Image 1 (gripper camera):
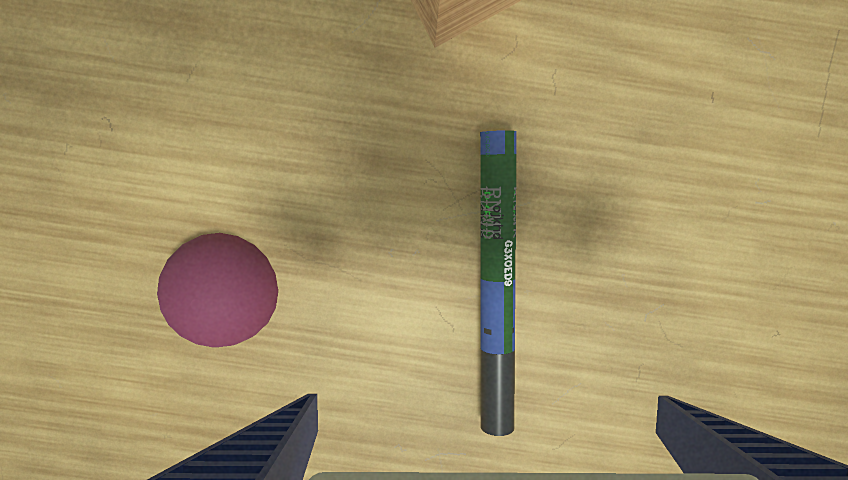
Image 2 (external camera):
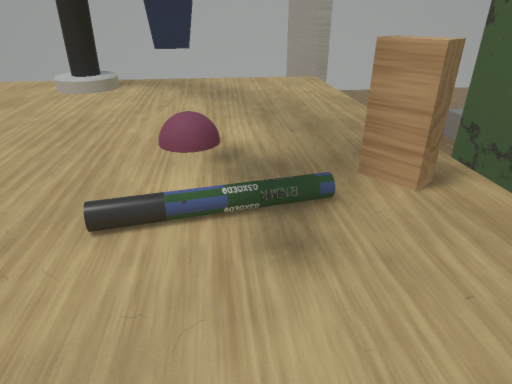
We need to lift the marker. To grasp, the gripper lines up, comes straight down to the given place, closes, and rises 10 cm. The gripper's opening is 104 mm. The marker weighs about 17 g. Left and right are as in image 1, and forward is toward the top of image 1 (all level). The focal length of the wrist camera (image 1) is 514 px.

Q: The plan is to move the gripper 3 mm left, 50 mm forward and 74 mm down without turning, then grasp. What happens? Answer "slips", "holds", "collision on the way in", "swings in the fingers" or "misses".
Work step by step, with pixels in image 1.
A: Open fingertips: (342, 223) and (581, 224)
Their height above the table: 18 mm
Way in: clear.
Between the pads: nothing. They close 2 mm short of it.
Answer: misses
